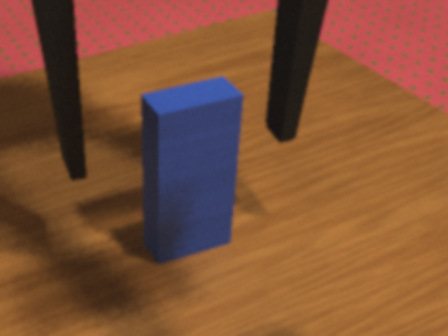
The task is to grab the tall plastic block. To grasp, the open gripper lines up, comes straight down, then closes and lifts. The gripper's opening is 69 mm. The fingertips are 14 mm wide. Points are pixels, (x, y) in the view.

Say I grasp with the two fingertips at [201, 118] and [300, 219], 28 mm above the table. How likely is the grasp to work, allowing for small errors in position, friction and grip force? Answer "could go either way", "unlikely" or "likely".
could go either way
